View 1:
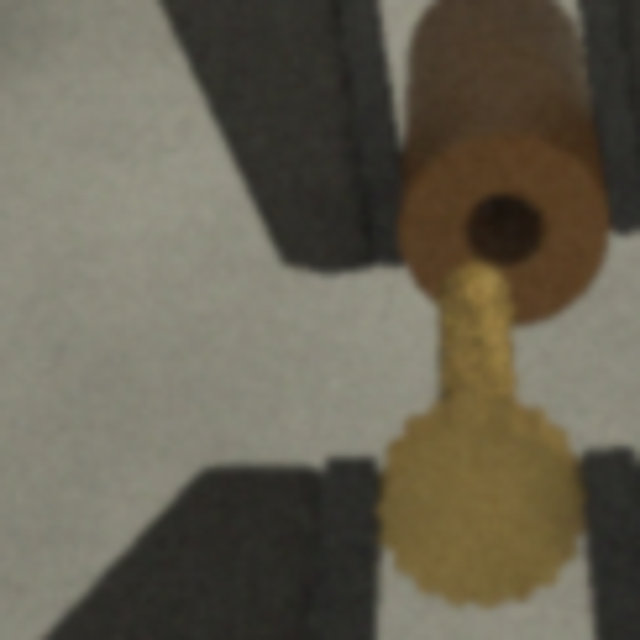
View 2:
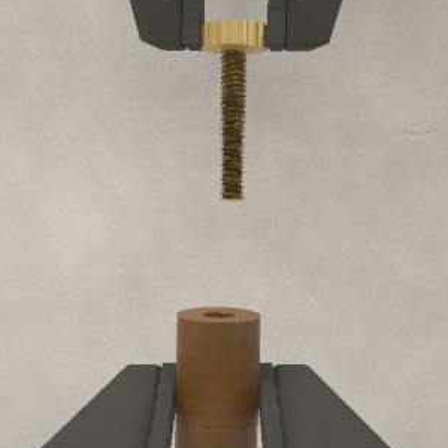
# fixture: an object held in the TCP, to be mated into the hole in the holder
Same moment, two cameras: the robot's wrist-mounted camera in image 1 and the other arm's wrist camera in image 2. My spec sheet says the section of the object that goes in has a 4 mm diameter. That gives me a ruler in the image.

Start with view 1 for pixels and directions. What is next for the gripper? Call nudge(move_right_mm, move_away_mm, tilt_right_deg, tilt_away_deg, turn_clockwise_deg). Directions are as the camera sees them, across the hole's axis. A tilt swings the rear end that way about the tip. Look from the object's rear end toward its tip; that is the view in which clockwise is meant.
nudge(2.0, 3.8, 0, 0, 0)
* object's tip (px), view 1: (473, 295)
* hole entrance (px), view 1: (504, 232)
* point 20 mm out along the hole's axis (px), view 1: (512, 376)
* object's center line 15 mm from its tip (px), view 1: (478, 420)
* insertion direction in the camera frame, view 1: [-0.01, -0.34, 0.94]
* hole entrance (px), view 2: (218, 314)
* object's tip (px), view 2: (231, 200)
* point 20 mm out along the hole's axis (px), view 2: (221, 184)
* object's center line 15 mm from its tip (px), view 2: (233, 96)
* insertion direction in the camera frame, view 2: [-0.02, 0.99, 0.11]
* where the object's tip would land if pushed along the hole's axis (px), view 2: (229, 319)
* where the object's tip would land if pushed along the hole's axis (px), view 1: (470, 176)

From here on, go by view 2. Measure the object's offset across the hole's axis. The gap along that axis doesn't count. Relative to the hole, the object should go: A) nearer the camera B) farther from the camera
B

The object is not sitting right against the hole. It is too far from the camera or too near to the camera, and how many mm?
Too near to the camera, by 4.0 mm.
